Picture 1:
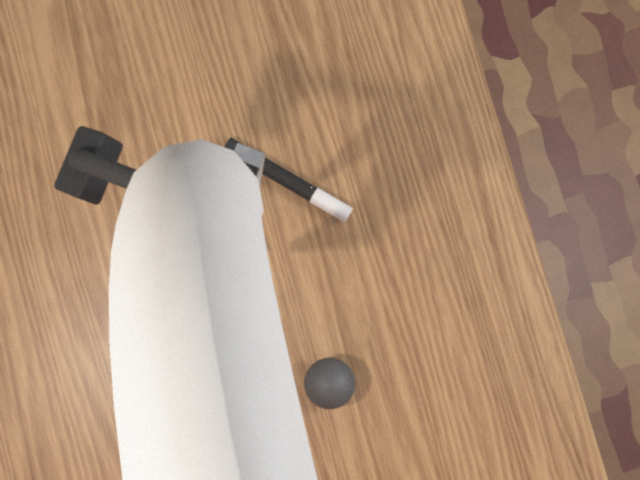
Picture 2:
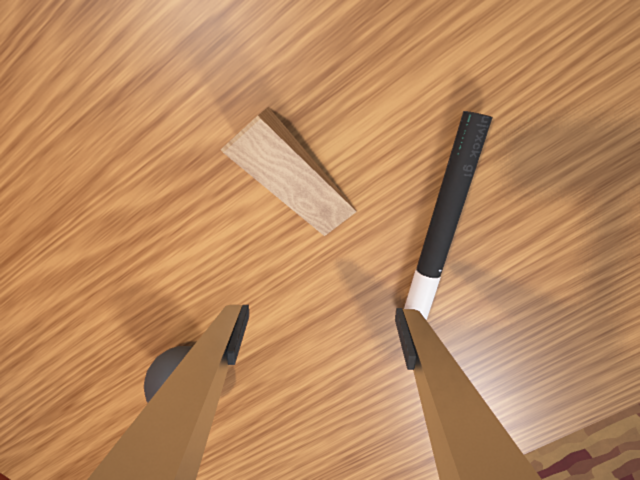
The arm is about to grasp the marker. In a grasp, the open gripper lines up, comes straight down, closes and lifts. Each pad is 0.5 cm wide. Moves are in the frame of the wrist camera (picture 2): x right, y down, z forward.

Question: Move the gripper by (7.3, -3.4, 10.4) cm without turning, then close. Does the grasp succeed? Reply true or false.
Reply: true
